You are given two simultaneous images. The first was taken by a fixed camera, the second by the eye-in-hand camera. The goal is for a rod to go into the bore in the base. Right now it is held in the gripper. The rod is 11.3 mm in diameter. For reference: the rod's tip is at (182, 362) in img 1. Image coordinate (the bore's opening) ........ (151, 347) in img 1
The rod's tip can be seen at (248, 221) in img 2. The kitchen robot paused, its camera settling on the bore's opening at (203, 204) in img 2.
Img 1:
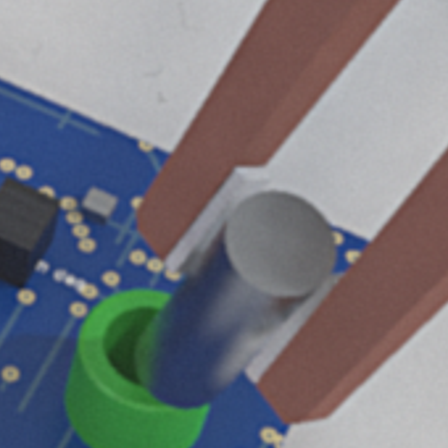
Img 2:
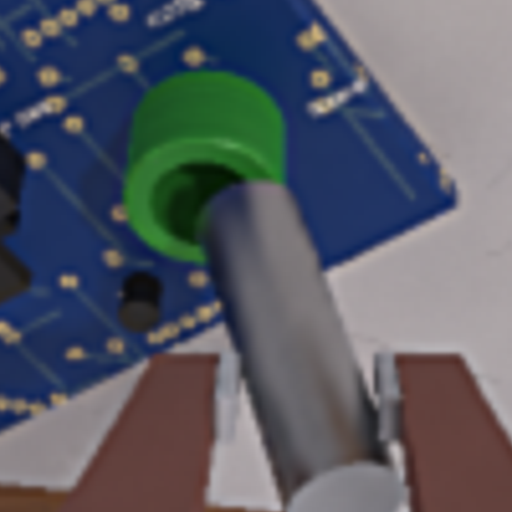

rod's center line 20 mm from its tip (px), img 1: (229, 305)
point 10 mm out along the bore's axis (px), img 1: (166, 299)
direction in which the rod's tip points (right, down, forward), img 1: [-0.12, 0.43, 0.89]
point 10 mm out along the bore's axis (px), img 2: (199, 265)
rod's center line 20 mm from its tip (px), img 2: (295, 357)
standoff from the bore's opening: 3.3 mm
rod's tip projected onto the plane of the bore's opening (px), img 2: (249, 201)
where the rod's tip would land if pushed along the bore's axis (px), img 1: (177, 377)
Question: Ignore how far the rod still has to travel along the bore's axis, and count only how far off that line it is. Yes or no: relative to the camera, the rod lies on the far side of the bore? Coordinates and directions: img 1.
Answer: No
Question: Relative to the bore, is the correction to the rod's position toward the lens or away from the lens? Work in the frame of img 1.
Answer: Away from the lens
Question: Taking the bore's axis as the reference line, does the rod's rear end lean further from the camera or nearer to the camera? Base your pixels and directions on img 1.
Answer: nearer
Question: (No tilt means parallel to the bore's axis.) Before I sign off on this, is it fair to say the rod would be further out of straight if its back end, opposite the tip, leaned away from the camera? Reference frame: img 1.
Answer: No
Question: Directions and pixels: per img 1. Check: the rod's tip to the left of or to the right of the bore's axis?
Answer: right
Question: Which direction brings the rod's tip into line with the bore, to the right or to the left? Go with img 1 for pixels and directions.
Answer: left
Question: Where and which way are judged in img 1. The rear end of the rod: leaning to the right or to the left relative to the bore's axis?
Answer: right
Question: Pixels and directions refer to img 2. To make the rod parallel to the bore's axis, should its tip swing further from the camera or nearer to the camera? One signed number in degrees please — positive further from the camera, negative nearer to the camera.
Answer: 3.4
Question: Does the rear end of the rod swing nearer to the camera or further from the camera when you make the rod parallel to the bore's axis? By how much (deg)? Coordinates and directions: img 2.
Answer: 3.4 degrees nearer
